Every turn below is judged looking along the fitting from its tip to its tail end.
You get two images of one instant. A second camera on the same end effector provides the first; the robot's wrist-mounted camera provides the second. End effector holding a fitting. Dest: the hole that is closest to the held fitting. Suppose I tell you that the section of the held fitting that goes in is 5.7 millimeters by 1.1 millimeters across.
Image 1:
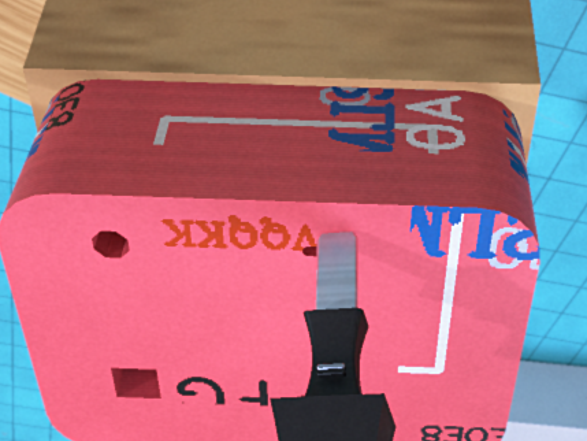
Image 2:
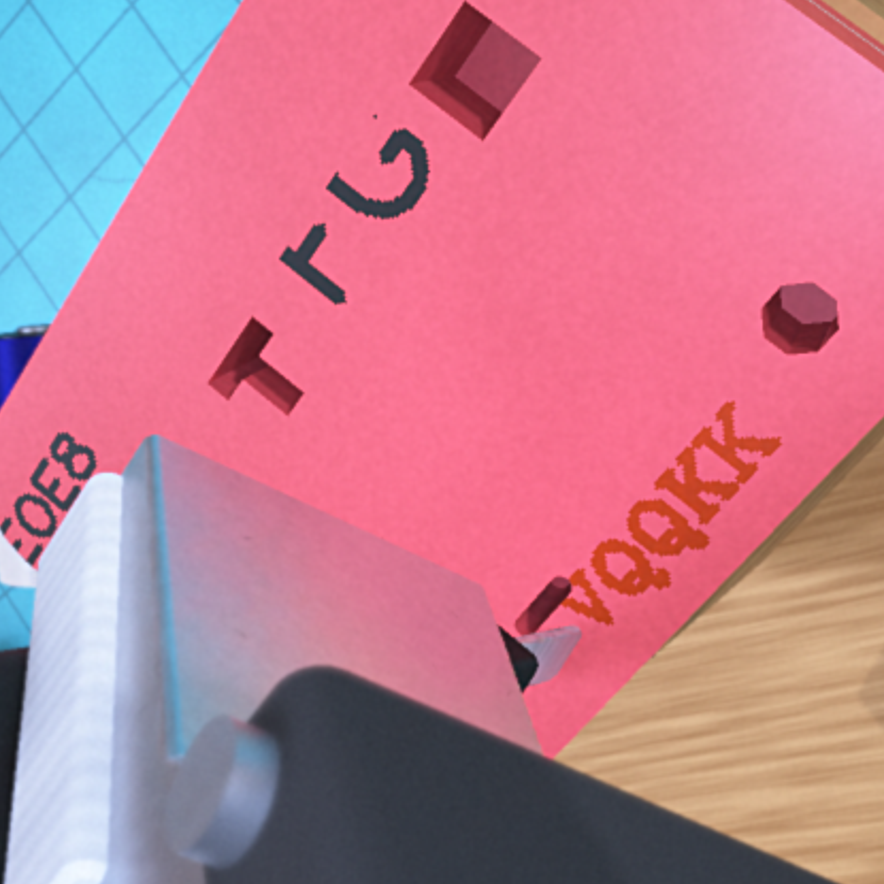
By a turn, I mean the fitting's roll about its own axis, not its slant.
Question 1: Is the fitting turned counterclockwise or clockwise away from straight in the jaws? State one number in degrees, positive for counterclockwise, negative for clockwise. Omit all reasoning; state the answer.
-9

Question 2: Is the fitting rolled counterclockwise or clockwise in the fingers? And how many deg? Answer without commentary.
Clockwise, 9°
